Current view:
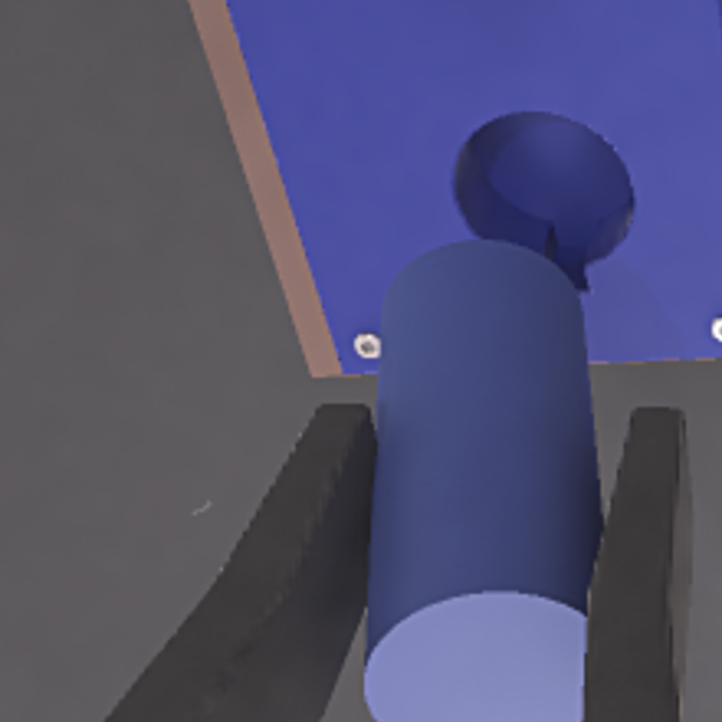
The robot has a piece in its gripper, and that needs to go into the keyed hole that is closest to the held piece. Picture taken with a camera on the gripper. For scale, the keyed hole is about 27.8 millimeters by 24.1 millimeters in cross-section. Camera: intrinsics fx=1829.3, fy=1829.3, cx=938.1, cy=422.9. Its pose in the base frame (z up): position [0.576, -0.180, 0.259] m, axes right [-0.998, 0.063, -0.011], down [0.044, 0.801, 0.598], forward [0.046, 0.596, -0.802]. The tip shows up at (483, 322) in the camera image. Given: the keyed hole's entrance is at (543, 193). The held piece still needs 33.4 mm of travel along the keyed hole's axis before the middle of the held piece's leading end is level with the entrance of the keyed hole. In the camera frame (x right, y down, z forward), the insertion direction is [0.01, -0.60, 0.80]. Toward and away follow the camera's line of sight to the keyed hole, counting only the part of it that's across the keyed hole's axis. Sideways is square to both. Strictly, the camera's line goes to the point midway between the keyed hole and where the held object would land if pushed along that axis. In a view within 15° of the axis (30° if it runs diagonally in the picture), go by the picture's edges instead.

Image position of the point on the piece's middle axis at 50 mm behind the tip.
(491, 618)

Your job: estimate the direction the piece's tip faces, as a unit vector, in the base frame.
[0.21, -0.06, -0.98]

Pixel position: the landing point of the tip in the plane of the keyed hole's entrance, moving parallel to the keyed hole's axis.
(535, 184)

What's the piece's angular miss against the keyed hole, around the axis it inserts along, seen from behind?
4 degrees clockwise

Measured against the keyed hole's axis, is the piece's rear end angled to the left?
No

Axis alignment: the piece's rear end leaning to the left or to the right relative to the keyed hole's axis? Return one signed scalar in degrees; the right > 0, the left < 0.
12

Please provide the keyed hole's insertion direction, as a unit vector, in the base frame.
[0.00, 0.00, -1.00]

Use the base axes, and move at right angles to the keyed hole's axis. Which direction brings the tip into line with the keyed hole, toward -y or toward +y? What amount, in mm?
+y, 1.5 mm

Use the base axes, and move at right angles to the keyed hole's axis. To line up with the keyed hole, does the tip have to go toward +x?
No

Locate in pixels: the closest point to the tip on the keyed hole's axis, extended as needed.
(492, 332)

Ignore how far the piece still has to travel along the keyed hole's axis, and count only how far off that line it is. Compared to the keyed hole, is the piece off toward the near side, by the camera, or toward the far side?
Toward the near side, 0.9 mm.

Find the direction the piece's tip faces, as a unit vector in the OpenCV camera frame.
[-0.20, -0.62, 0.75]
